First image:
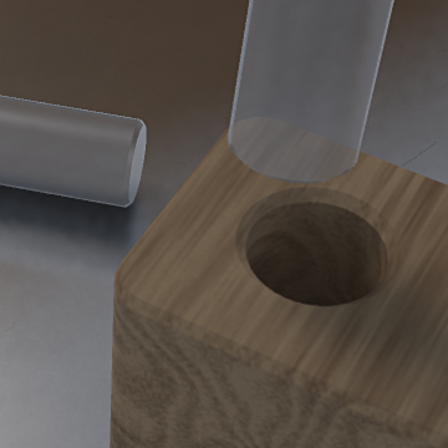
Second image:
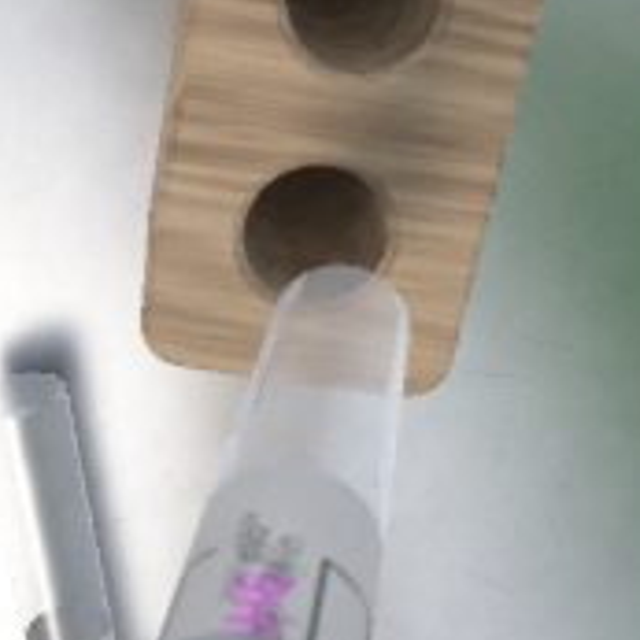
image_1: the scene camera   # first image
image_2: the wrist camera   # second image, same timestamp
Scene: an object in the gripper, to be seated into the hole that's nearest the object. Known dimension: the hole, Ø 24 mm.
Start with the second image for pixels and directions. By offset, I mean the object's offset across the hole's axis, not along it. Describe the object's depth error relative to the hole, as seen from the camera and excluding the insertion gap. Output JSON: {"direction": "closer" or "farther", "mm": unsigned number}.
{"direction": "farther", "mm": 6.8}
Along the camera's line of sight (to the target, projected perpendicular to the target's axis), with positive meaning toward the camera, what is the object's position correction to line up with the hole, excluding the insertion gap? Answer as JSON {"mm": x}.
{"mm": 6.8}
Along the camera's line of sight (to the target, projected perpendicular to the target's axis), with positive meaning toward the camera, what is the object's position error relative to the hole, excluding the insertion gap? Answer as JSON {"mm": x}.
{"mm": -6.8}
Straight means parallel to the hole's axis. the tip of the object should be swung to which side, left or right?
left
